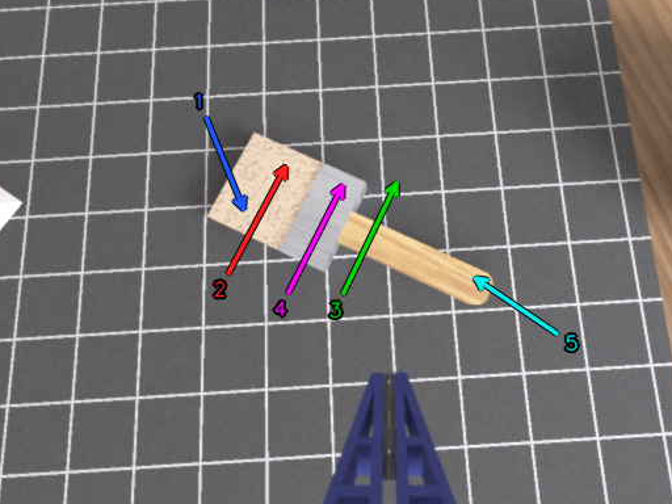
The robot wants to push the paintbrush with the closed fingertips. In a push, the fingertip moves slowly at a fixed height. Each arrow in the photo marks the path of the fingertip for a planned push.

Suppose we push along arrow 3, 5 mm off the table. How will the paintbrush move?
It slides, and turns counterclockwise by about 35° (seen from above).
